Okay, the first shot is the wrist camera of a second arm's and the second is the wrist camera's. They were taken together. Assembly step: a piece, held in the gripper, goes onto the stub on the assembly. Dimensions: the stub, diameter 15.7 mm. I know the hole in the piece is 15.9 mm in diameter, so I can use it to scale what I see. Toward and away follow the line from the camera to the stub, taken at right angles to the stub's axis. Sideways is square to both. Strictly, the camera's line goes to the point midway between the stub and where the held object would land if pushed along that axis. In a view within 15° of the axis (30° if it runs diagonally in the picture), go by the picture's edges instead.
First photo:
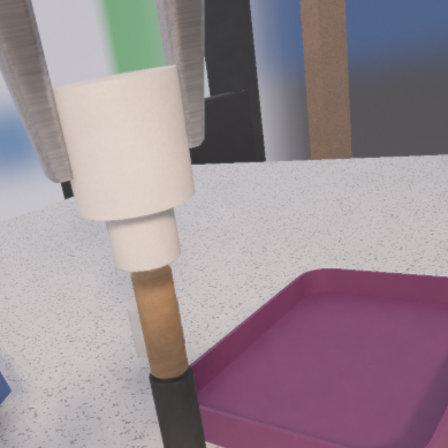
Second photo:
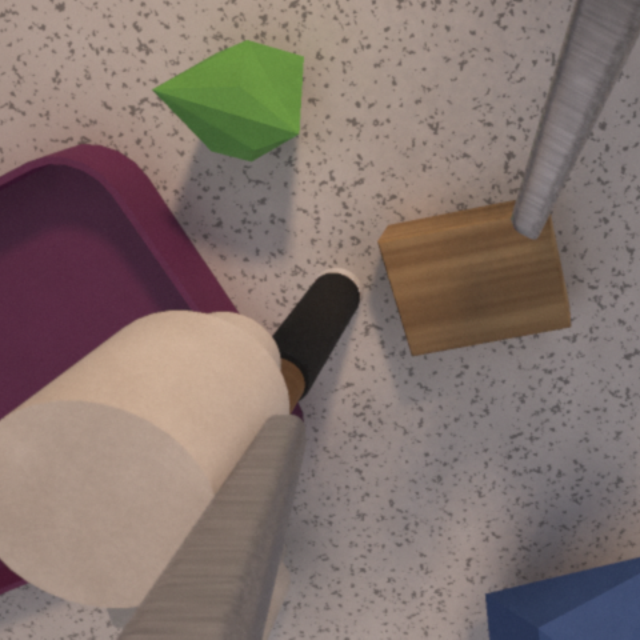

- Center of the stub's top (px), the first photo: [149, 266]
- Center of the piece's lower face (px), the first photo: [147, 258]
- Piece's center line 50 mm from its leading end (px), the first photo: [112, 78]
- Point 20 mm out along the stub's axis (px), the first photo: [139, 214]
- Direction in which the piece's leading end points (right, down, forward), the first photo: [0.17, 0.89, 0.42]
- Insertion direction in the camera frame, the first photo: [0.17, 0.91, 0.38]
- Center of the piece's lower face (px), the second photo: [230, 358]
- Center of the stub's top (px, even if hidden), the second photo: [217, 471]
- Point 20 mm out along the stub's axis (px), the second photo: [179, 526]
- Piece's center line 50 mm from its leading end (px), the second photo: [96, 508]
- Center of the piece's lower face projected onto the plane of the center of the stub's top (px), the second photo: [258, 325]
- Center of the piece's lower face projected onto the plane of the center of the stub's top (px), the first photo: [157, 307]

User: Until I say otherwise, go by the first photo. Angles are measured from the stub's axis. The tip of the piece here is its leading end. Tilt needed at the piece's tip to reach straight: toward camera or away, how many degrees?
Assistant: Toward, 2.7°

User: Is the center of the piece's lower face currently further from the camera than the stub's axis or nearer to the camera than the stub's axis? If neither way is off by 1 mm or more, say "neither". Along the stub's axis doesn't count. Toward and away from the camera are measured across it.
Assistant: Nearer

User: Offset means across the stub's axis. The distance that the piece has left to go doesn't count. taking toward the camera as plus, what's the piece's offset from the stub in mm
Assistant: +40.8 mm

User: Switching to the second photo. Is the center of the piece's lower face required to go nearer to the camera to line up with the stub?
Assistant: No
